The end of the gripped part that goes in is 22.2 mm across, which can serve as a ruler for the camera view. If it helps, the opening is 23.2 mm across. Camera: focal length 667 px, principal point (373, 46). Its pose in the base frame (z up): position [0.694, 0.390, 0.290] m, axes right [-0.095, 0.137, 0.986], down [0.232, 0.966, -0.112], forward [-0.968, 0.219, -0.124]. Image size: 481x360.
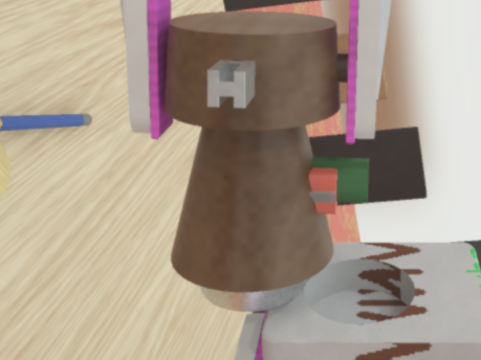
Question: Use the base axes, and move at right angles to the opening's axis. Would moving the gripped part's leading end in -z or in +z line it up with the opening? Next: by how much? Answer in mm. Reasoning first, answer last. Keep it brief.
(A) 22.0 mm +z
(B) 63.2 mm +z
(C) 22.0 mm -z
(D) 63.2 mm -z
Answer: Move right ≈ 22.0 mm, along [-0.21, 0.13, 0.97]
Move away from the camera ≈ -3.3 mm, along [-0.98, -0.03, -0.21]
z: 22.0 × 0.97 + -3.3 × -0.21 = 22.0 mm
Answer: A

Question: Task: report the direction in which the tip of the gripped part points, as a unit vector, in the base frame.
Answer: [0.06, 0.98, -0.17]

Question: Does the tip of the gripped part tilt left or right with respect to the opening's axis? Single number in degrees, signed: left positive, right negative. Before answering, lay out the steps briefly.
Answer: Tip at (253, 283)
50 mm back along its center line: (254, 50)
If it were straight, that would be at (241, 53)
The difference has a component of 11.6 px right
At about 5.2 px/mm, that's 11.6 / 5.2 = 2.2 mm
Its tail end leans asin(2.2 / 50) = 3° that way, so its tip points left
Answer: +3

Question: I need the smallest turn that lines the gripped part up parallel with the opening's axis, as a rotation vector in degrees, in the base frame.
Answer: [2, 0, 4]

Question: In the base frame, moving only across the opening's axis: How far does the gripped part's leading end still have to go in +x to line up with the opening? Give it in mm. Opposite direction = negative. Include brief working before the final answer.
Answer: Move right ≈ 22.0 mm, along [-0.21, 0.13, 0.97]
Move away from the camera ≈ -3.3 mm, along [-0.98, -0.03, -0.21]
x: 22.0 × -0.21 + -3.3 × -0.98 = -1.4 mm
Answer: -1.4

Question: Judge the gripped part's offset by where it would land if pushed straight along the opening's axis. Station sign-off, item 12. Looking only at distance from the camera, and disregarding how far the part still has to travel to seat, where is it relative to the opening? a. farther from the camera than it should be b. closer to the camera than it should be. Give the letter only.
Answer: a

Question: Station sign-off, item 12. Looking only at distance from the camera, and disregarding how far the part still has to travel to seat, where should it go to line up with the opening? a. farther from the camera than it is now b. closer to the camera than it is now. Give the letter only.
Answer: b

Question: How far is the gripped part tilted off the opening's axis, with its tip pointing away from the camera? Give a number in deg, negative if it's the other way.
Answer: -3

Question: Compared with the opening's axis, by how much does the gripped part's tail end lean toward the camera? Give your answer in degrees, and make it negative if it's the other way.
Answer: -3

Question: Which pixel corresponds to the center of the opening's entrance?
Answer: (359, 289)

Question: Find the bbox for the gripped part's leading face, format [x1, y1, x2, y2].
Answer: [202, 259, 304, 311]

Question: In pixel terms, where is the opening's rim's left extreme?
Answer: (304, 292)

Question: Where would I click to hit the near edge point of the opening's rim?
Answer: (365, 323)

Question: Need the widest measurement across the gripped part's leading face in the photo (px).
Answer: 102 px

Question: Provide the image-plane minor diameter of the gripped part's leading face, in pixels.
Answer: 52 px

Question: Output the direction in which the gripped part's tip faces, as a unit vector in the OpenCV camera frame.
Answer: [-0.03, 0.98, 0.17]

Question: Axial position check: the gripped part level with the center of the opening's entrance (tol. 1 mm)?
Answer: yes

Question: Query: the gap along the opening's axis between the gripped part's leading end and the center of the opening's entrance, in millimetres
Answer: 0.9 mm

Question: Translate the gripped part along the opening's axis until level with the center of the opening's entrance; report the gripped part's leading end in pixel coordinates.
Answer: (254, 287)

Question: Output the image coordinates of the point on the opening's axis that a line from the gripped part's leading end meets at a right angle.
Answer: (359, 285)
